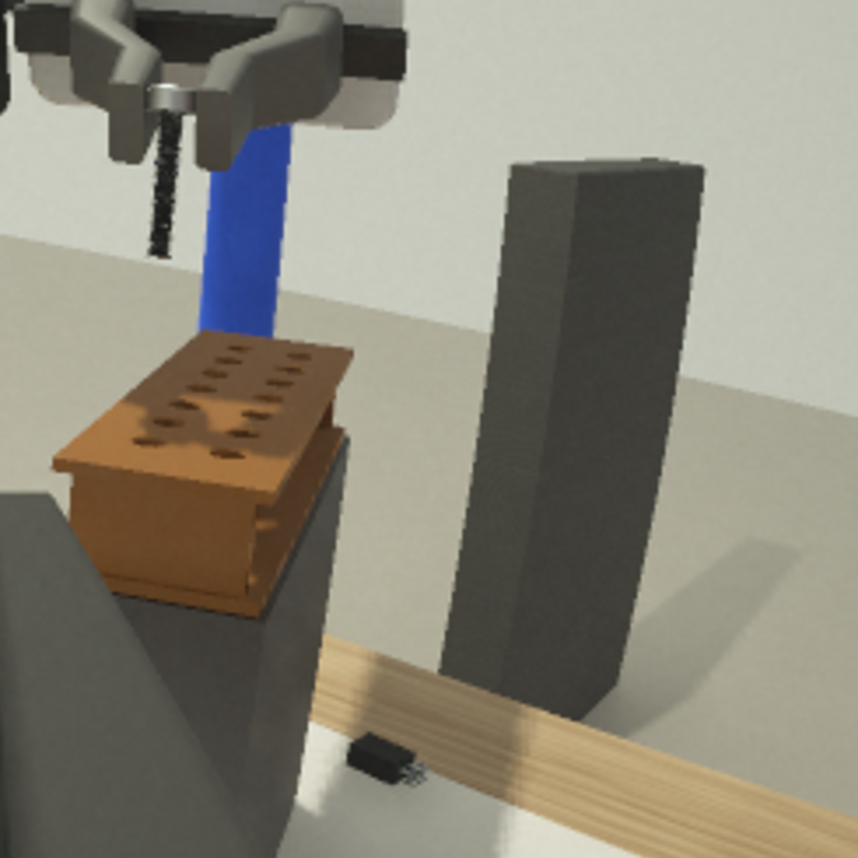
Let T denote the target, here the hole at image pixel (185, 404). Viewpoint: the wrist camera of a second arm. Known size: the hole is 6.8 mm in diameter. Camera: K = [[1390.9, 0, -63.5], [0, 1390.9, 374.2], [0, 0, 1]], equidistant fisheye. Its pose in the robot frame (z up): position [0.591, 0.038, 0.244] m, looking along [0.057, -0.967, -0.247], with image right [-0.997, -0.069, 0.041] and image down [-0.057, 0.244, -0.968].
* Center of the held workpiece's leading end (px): (158, 258)
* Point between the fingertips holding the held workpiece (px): (169, 127)
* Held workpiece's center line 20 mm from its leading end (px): (167, 165)
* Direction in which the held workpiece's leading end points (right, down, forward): [-0.09, 0.99, 0.10]
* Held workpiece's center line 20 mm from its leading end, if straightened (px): (164, 166)
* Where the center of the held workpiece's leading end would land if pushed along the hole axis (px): (147, 402)

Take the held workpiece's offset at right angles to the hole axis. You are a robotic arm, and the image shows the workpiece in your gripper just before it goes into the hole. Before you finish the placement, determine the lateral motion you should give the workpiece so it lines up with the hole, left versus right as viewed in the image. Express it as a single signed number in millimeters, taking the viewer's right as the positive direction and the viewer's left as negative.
+9 mm

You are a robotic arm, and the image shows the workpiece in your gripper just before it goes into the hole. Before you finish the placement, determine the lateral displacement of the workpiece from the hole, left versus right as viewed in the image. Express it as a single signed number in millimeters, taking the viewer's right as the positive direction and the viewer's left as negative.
-9 mm

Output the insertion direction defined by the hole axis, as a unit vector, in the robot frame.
[0.00, 0.00, -1.00]

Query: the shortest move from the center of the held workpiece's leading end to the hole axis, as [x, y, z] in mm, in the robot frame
[-8.6, 0.1, 0.0]

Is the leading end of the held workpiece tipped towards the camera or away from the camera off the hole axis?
Towards

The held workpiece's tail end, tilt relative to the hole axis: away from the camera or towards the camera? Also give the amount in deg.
8.7° away

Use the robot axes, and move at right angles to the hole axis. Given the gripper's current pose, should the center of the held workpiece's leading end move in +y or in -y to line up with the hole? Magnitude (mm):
Can't tell exactly from this view: probably between 8 mm -y and 4 mm +y. I'd look again from closer, or from another side.
